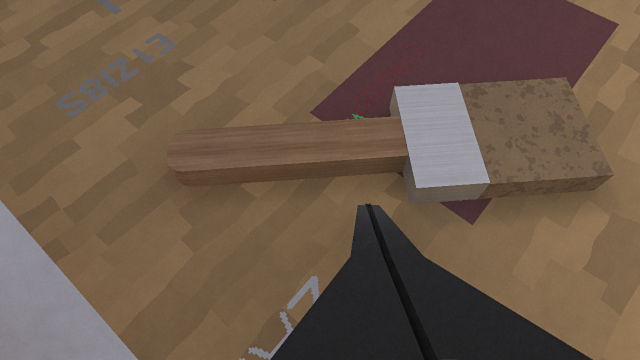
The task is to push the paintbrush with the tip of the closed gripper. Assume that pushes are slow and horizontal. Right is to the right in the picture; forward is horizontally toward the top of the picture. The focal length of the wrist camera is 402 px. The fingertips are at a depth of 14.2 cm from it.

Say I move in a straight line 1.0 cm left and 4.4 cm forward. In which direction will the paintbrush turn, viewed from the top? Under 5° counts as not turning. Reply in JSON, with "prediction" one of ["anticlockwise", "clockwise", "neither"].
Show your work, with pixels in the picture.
The push goes from (367, 214) to (337, 115).
In the picture, it goes mostly up.
The center of mass is at (416, 142).
The push's line passes left of the center of mass.
Pushing up, left of the center of mass, turns it clockwise.
Answer: {"prediction": "clockwise"}

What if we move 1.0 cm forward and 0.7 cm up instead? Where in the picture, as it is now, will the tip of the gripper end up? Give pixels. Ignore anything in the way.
(367, 178)
